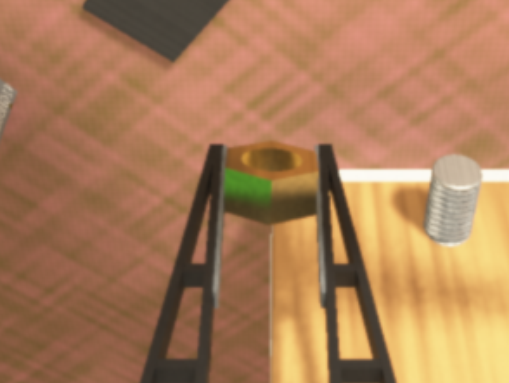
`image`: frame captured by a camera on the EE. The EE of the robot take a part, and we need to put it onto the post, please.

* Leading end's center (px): (269, 203)
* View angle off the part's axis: 65°
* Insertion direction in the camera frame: [0.00, 0.75, 0.66]
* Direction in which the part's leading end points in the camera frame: [-0.05, 0.94, 0.34]
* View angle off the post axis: 47°
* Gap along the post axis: 0.48 cm
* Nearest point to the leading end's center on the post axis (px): (460, 152)
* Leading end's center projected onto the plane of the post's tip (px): (269, 221)

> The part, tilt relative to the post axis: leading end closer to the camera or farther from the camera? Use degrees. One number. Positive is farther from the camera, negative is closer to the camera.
-21

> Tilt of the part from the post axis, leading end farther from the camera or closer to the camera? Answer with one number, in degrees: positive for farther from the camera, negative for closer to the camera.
-21

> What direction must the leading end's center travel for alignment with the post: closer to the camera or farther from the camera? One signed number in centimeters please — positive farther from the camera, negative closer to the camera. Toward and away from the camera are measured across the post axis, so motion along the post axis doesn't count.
1.83

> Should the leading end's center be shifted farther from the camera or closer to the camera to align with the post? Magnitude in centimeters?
1.83 cm farther

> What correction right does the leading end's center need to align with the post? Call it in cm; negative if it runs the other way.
3.41

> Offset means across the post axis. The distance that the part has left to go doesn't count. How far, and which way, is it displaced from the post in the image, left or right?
34.1 mm left
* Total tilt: 21°
